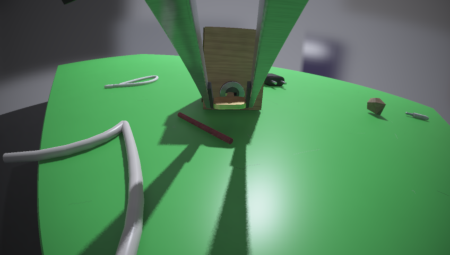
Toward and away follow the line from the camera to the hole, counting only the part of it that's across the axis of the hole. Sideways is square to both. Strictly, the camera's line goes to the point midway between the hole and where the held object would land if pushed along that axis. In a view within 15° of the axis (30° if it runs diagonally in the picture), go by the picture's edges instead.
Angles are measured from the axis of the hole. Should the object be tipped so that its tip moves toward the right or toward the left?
Its tip should move toward the left.
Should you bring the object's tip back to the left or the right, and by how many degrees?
The left, 5.3°
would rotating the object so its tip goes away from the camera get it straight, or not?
no
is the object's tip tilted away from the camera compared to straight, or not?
yes
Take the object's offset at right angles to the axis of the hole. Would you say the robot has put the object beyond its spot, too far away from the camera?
No
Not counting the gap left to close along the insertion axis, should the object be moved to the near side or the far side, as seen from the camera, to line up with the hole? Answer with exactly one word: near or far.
far
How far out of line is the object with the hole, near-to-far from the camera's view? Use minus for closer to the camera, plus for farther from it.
-3.5 mm
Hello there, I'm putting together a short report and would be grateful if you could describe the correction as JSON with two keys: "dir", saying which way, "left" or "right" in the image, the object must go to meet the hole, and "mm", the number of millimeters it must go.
{"dir": "right", "mm": 2.1}
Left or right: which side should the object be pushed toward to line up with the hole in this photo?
right
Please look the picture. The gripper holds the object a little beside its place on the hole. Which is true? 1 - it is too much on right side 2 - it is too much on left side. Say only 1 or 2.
2
